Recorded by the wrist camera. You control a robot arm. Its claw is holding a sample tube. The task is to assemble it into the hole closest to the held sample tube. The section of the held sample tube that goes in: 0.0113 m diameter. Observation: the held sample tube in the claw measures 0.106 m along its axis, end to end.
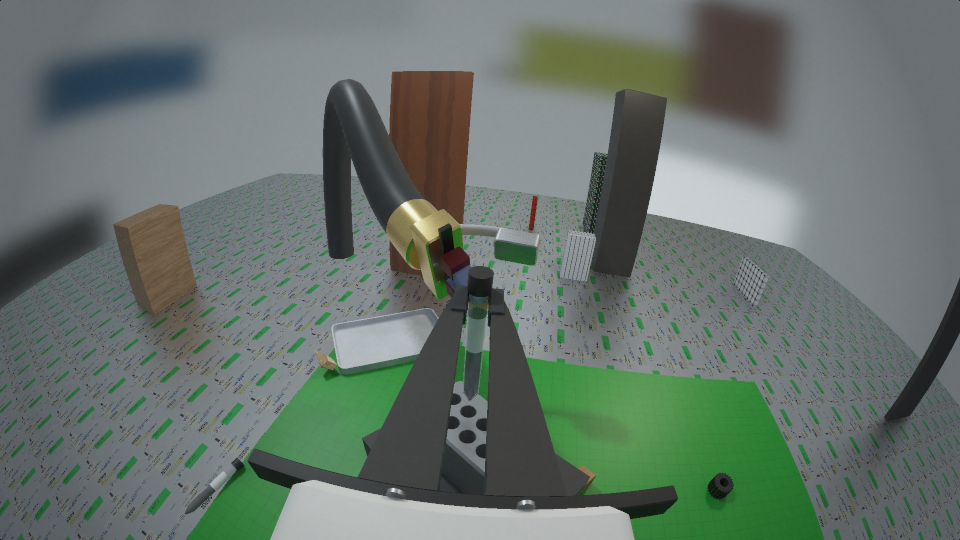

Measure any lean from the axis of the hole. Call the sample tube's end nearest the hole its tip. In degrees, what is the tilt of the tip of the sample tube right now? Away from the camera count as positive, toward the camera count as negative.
+4°
